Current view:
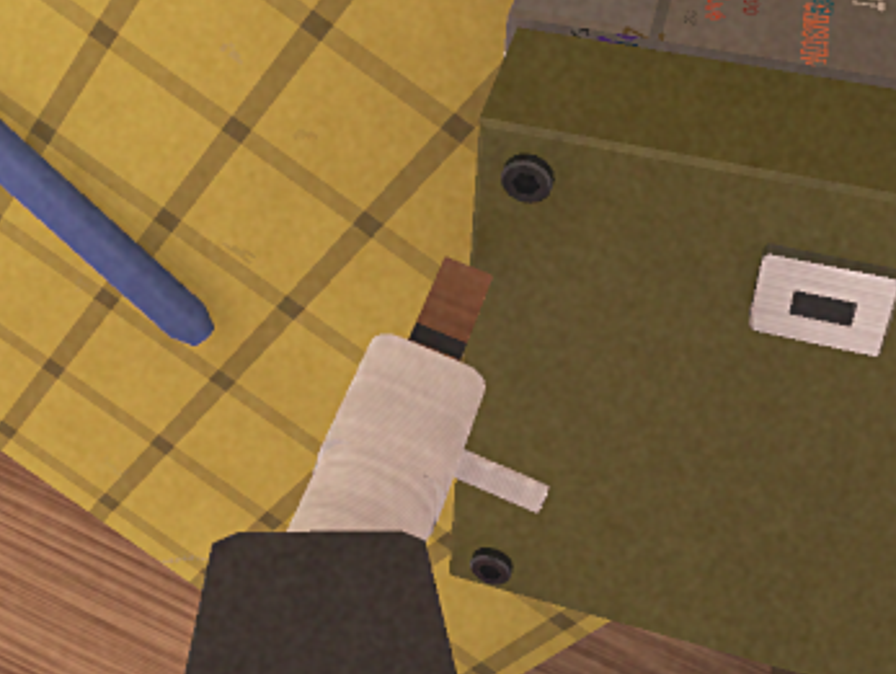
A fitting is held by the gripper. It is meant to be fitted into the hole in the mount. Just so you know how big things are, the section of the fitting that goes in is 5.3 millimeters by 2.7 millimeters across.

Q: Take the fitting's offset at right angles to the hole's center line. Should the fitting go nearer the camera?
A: Yes
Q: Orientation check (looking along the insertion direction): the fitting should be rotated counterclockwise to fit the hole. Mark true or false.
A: True
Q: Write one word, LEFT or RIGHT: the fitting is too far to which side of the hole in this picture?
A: LEFT
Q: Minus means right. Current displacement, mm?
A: 34.5 mm
